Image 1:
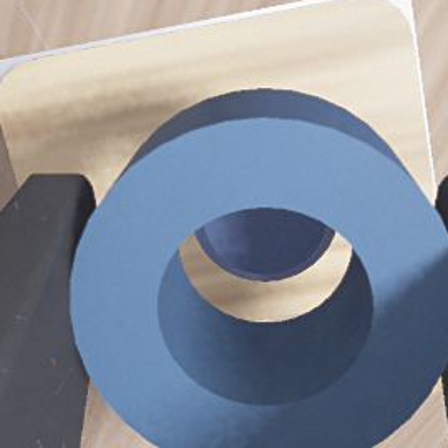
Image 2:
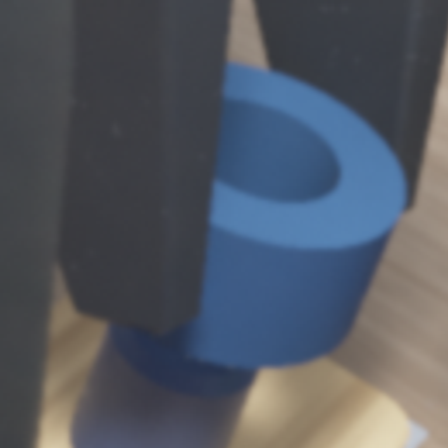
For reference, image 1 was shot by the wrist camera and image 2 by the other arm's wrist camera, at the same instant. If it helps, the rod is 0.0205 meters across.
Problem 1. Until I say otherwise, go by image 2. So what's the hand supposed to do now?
It's lined up and straight, so slide it straight on.
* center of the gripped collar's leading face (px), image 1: (265, 243)
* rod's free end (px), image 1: (265, 216)
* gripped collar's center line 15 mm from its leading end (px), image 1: (265, 294)
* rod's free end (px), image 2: (190, 331)
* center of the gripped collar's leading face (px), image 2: (214, 268)
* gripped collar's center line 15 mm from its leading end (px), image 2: (251, 173)
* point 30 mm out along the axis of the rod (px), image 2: (264, 143)
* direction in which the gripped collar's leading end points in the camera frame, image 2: [-0.33, 0.86, 0.39]
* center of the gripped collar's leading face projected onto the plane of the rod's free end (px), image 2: (189, 331)
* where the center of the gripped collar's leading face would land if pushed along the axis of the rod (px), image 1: (265, 217)
